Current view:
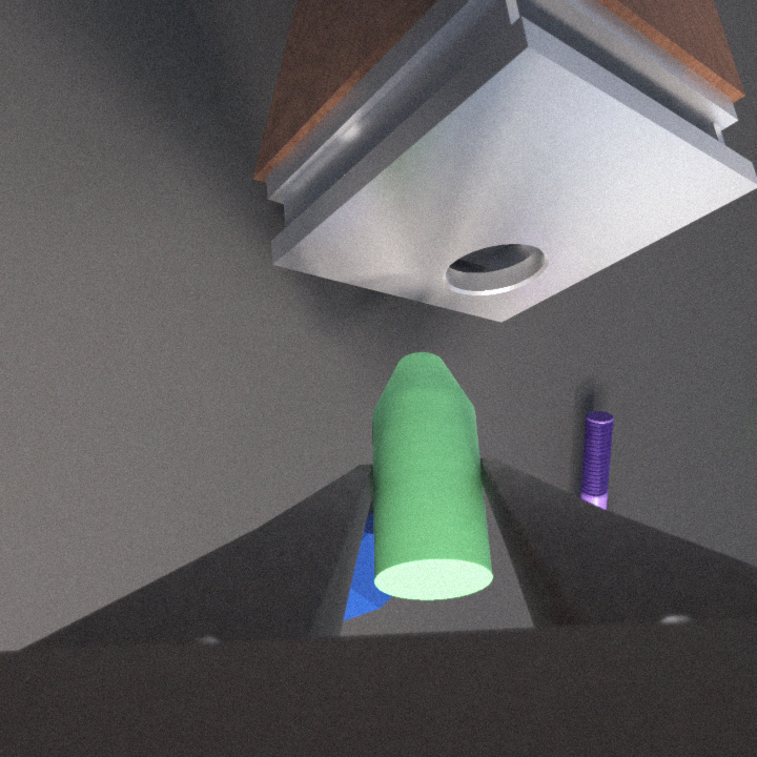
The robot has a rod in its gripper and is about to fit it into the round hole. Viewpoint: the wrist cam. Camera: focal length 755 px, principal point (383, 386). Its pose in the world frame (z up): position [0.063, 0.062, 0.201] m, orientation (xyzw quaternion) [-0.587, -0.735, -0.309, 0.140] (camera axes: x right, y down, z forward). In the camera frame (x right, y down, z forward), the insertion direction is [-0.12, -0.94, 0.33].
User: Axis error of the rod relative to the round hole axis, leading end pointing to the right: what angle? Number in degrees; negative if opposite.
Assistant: +3

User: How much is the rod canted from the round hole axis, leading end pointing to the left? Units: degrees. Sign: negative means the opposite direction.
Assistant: -3

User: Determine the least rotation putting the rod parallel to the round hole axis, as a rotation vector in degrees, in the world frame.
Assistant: [-8, 8, 11]

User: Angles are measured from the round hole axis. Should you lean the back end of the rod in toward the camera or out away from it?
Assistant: away

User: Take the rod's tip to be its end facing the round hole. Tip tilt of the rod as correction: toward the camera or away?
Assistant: As correction, the tip should be tilted 15° toward the camera.

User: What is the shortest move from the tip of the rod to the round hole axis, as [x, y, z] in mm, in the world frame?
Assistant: [-8.1, 17.3, 11.2]

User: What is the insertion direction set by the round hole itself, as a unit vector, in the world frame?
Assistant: [-0.81, 0.00, -0.59]

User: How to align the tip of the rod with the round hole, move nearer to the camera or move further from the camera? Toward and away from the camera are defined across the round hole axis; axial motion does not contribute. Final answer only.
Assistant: further

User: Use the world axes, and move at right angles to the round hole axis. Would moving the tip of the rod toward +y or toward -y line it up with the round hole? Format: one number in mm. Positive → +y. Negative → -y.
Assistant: +17

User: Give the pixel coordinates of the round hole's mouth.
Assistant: (495, 271)

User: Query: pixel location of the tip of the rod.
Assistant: (420, 366)

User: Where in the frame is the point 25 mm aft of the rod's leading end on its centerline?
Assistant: (426, 457)

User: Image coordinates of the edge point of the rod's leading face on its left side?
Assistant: (397, 369)

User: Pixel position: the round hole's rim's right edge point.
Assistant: (545, 262)

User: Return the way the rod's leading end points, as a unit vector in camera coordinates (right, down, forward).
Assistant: [-0.02, -0.83, 0.56]

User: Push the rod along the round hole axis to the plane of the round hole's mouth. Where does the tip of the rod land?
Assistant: (408, 280)

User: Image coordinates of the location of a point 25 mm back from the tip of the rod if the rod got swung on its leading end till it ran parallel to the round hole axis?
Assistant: (434, 467)
